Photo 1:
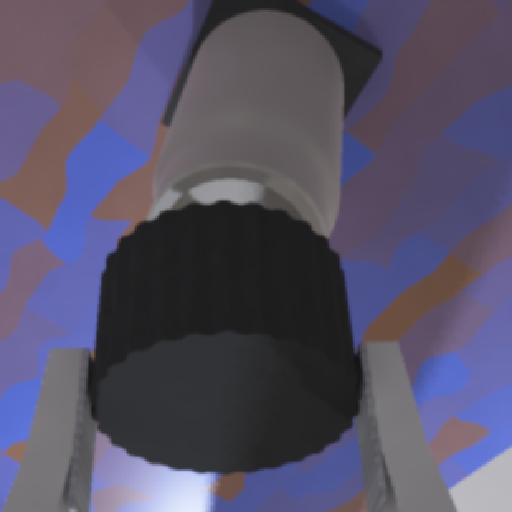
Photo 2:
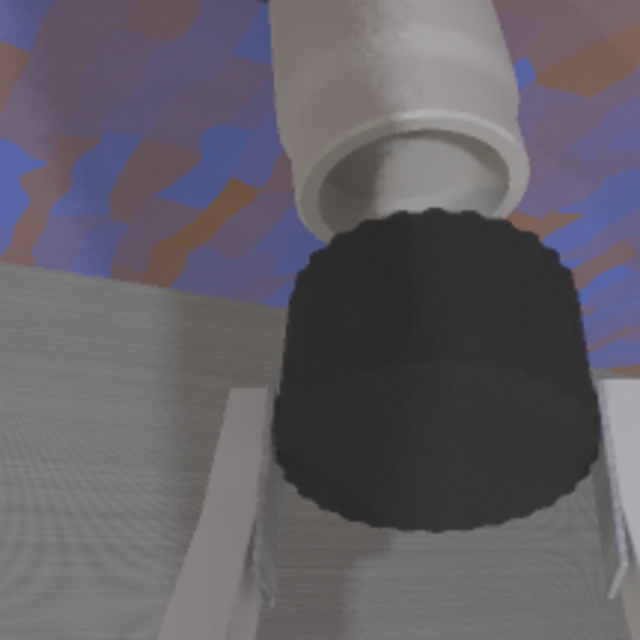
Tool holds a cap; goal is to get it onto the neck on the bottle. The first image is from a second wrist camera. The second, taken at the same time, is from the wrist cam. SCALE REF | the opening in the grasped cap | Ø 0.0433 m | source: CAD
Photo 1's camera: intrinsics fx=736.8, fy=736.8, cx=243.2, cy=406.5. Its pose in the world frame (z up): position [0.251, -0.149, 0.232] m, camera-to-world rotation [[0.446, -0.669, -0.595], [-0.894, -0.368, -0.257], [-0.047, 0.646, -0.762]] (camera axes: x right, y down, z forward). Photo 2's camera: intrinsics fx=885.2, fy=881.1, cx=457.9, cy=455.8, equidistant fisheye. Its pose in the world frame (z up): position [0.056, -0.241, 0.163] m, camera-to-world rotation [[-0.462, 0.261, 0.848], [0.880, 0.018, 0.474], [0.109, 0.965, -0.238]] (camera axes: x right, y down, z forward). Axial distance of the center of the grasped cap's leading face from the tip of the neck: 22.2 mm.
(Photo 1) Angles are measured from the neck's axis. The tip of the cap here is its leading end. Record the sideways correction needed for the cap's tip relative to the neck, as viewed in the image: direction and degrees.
Right, 10°
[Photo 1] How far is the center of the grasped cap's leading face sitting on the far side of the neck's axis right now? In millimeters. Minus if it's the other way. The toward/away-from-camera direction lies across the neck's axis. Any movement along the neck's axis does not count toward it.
-5
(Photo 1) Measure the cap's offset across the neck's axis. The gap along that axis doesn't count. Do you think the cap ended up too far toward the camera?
Yes
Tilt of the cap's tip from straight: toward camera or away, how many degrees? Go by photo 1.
Toward, 9°
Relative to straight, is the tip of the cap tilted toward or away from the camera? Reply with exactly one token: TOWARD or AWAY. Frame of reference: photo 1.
TOWARD
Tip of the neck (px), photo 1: (236, 247)
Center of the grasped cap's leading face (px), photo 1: (223, 292)
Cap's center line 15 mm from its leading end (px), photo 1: (225, 352)
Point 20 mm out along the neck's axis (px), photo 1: (225, 303)
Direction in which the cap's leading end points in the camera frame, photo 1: [-0.03, -0.85, 0.53]
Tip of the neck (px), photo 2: (414, 194)
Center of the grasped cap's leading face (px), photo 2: (434, 314)
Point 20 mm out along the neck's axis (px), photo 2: (432, 288)
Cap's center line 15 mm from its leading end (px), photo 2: (435, 385)
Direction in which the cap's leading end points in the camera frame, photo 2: [-0.03, -0.85, 0.53]
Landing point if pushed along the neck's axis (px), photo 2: (414, 210)
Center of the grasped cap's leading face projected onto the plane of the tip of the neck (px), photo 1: (236, 229)
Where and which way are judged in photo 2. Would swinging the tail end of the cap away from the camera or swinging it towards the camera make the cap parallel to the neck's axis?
Away
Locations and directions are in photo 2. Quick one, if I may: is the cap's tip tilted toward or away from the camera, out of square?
Away
